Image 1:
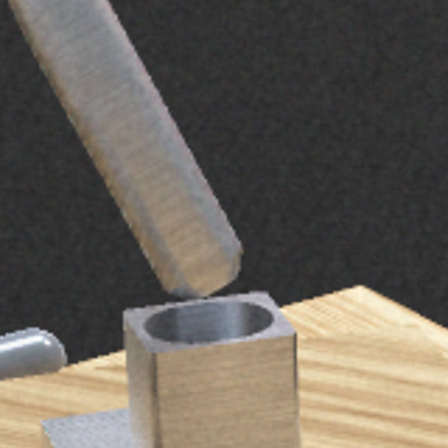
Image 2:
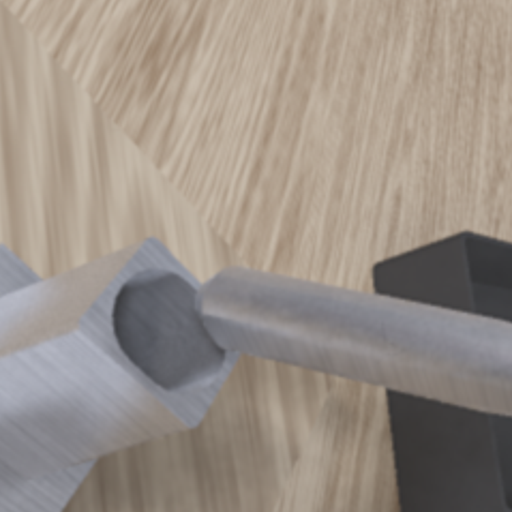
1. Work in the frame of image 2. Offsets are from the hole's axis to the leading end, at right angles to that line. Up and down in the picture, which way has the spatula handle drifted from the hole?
Up
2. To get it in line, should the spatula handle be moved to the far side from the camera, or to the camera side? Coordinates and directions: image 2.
To the camera side, 2.4 mm.
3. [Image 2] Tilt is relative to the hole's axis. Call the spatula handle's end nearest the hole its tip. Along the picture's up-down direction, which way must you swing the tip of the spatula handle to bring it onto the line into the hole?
Downward
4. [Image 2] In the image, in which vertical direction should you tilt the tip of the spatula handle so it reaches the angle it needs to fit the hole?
Down
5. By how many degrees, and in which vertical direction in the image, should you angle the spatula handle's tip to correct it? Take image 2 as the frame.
27° down
